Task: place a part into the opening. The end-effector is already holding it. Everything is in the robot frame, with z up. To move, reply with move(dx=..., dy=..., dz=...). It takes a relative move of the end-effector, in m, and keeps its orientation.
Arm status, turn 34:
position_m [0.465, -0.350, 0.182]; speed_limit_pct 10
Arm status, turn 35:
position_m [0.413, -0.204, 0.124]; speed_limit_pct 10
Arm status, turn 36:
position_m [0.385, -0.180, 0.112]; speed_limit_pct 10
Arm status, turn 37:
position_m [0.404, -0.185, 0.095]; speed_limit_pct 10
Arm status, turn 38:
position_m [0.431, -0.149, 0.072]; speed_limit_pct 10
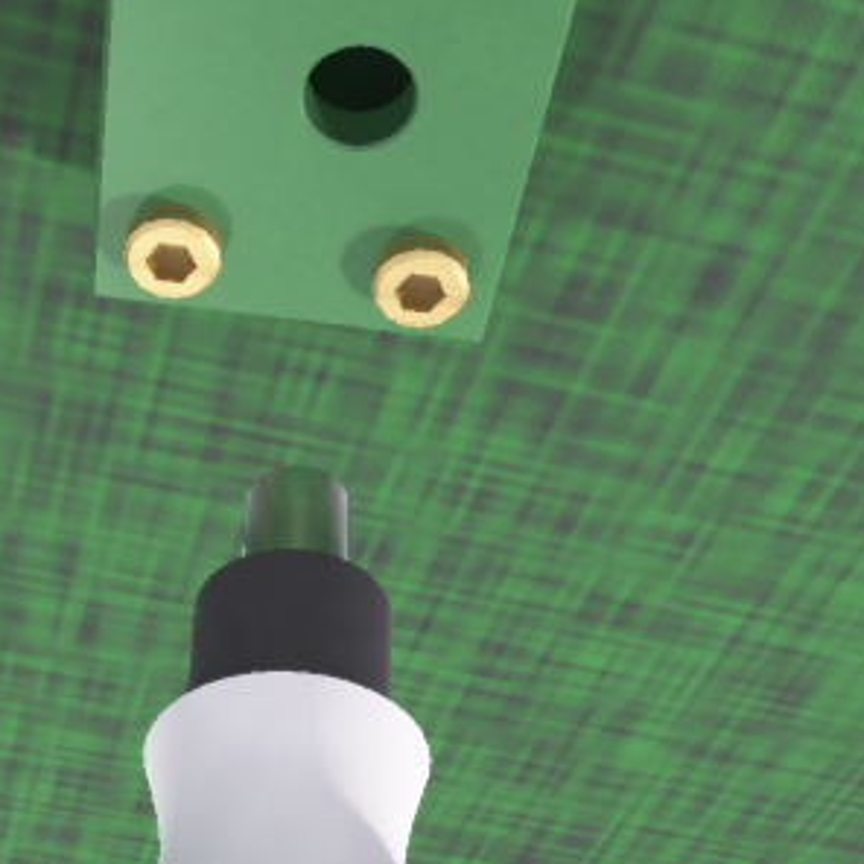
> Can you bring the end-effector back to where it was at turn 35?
move(dx=-0.018, dy=-0.055, dz=0.052)
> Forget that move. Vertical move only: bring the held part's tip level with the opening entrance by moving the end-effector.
move(dx=0.000, dy=0.000, dz=-0.024)
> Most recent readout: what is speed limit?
10%
